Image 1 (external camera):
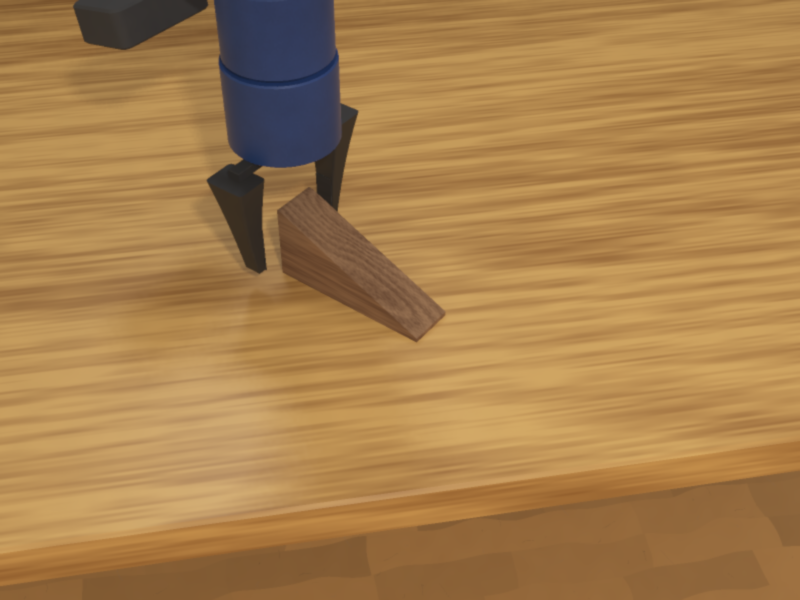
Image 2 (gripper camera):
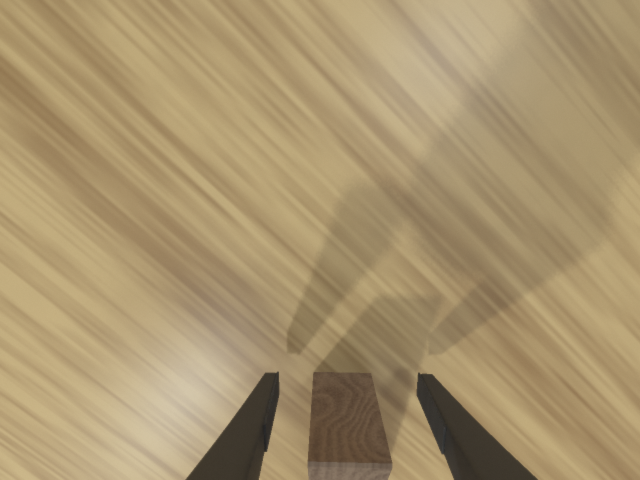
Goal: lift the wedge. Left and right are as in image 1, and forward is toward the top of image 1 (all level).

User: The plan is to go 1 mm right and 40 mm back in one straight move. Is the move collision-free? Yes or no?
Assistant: No
